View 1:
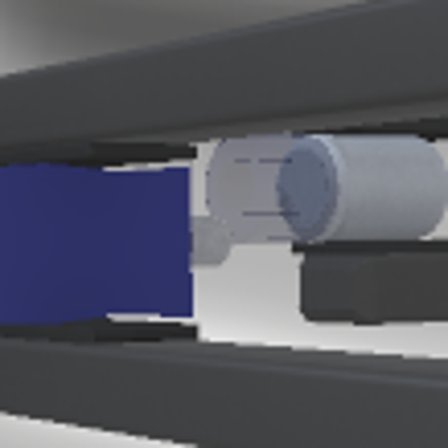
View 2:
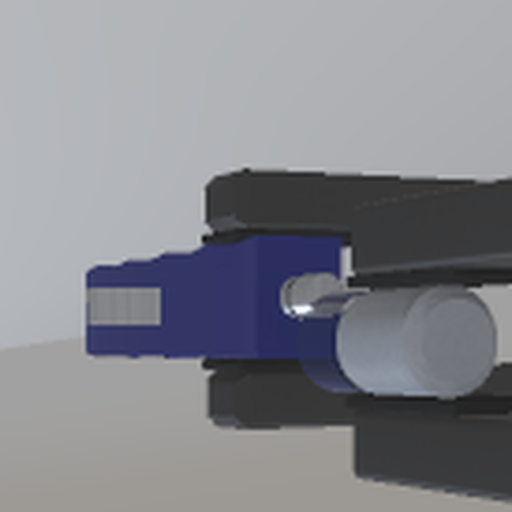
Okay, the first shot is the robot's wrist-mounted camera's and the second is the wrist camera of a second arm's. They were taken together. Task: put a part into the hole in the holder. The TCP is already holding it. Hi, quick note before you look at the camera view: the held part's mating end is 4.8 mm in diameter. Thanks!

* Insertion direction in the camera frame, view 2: [0.47, -0.01, -0.88]
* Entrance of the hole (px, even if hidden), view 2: (338, 342)
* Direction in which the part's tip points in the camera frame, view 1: [0.85, 0.00, 0.53]
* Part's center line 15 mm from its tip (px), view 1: (87, 243)
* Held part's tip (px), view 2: (326, 295)
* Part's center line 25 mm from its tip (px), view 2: (241, 302)
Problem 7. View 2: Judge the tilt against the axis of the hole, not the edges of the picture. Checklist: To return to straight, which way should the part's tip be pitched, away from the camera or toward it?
The tip should be pitched 2° away from the camera.
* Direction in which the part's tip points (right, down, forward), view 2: [0.43, -0.01, -0.90]
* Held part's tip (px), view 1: (216, 241)
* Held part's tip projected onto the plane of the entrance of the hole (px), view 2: (335, 294)
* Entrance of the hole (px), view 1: (235, 187)
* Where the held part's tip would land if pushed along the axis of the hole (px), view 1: (234, 241)
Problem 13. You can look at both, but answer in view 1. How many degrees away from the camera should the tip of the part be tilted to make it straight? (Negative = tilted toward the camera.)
-2°
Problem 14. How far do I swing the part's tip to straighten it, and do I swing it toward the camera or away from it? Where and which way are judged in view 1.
2°, toward the camera
